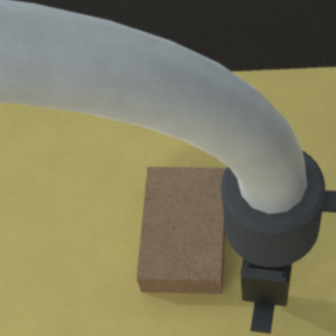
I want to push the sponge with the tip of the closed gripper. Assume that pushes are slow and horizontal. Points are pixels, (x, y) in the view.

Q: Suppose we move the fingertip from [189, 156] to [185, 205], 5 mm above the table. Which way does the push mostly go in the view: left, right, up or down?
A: down

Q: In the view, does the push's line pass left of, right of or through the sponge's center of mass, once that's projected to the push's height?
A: Through it

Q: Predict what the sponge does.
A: It slides along with almost no turn.
